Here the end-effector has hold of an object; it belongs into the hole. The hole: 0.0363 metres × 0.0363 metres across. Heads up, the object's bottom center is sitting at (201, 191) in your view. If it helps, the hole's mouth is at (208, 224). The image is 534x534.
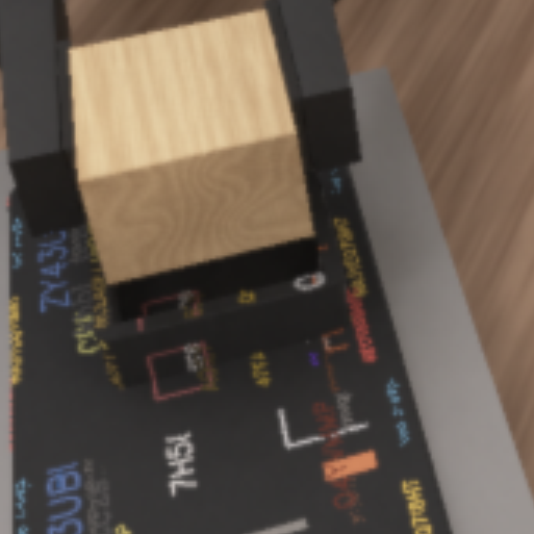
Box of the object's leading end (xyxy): [96, 108, 313, 285]

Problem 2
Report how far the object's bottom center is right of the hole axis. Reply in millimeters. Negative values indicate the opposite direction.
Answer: 0.0
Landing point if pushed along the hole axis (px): (208, 224)
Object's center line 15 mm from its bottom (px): (187, 129)
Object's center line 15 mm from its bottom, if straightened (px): (187, 129)
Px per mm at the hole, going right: 5.7
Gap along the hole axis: 8.4 mm

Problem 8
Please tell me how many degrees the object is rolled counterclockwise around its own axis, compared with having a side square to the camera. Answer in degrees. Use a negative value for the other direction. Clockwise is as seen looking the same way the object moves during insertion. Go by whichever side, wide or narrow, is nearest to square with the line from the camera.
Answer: -2

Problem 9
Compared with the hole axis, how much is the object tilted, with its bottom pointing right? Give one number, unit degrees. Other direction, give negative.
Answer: 0

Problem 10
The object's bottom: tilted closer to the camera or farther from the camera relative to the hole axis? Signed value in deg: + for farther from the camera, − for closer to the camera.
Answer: 0
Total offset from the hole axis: 0.2 mm
